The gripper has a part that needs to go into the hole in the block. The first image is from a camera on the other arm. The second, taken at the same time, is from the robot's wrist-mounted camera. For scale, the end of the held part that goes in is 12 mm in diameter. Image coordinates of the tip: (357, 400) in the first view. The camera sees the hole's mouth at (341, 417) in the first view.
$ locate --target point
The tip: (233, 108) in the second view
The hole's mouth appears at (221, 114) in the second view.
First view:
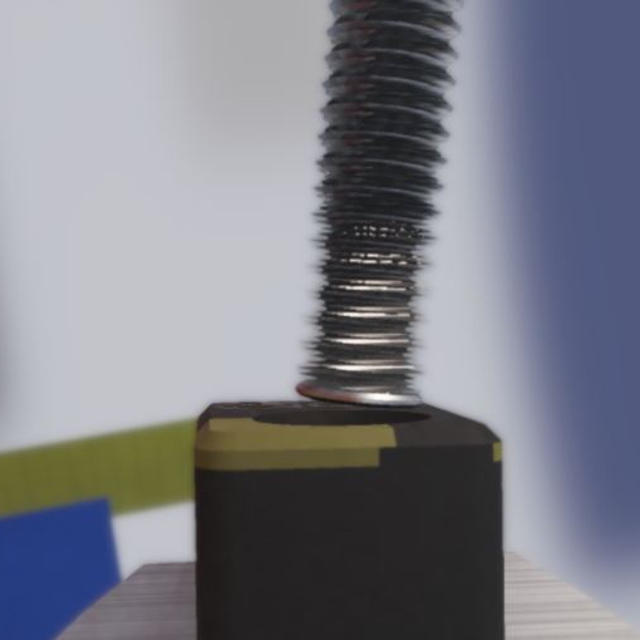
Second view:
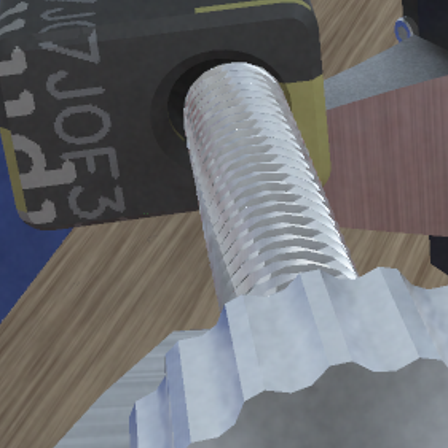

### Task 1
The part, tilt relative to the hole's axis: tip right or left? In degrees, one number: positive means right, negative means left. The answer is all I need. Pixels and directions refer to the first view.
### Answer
-6
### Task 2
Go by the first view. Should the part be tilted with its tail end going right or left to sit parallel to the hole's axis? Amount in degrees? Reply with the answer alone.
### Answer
Left, 6°
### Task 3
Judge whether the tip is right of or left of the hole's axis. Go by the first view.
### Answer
Right
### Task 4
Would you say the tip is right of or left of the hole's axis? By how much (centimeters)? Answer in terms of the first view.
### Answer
Right, 0.15 cm
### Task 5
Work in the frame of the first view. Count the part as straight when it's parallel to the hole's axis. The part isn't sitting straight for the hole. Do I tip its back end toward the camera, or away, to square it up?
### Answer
Away
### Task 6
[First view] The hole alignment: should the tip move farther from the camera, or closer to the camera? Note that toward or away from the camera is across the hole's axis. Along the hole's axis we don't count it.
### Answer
Farther
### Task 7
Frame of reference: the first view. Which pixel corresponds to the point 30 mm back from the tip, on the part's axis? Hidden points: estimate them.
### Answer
(391, 60)
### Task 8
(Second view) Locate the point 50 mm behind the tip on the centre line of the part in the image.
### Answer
(298, 325)
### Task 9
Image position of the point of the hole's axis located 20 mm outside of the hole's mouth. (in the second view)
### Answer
(234, 202)
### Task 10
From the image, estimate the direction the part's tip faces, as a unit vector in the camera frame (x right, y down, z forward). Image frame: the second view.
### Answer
[-0.15, -0.33, 0.93]
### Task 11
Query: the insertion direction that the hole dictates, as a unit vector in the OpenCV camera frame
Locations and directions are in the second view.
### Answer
[-0.12, -0.43, 0.89]
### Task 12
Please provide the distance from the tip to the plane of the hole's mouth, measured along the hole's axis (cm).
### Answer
0.16 cm
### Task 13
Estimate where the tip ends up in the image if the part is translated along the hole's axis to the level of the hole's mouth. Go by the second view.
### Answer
(232, 102)
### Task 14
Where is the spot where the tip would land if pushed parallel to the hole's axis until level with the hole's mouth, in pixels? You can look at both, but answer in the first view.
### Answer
(358, 418)
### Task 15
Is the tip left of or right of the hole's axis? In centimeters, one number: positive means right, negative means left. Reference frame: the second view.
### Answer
0.15
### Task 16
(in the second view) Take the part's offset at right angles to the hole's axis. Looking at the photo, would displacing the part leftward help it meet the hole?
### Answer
Yes
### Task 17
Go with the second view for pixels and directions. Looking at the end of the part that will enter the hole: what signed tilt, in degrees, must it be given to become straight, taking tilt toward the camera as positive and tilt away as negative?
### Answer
6°
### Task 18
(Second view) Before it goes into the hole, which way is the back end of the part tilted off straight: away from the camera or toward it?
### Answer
The back end is tilted 6° toward the camera.
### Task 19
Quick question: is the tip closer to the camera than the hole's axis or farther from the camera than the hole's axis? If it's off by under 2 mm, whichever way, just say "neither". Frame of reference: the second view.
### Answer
neither
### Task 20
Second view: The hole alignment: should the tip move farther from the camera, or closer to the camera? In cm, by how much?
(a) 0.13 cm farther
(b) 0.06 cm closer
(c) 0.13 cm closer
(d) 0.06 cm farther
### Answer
a
